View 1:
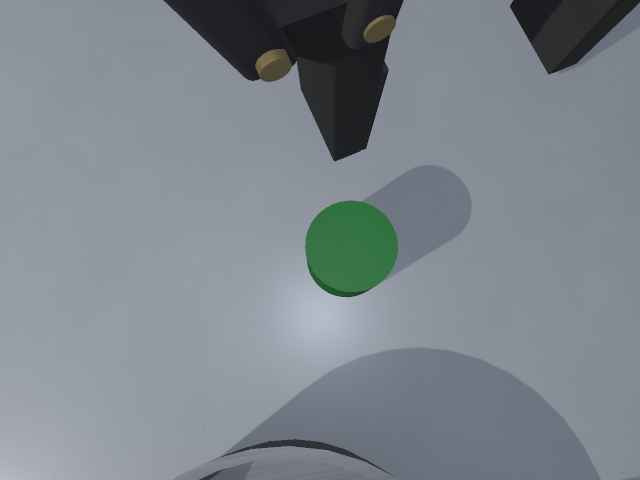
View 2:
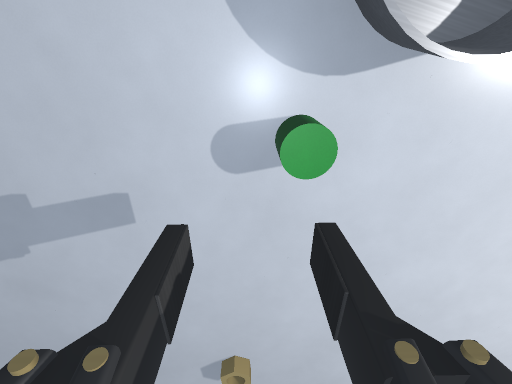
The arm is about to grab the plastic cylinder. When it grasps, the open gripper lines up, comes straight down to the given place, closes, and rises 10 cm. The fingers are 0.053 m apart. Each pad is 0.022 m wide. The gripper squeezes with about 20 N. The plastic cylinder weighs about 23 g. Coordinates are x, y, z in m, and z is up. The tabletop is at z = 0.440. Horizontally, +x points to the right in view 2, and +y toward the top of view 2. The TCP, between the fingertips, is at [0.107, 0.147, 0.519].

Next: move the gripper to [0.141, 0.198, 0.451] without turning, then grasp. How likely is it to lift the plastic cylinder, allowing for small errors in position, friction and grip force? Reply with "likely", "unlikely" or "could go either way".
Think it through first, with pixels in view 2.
Open fingertips: [263, 102] and [351, 102]
Their height above the table: 0.011 m
Way in: clear.
The fingers overlap it by 0.019 m from their tips.
They only catch its edge, so the first finger pushes it aside.
Answer: unlikely
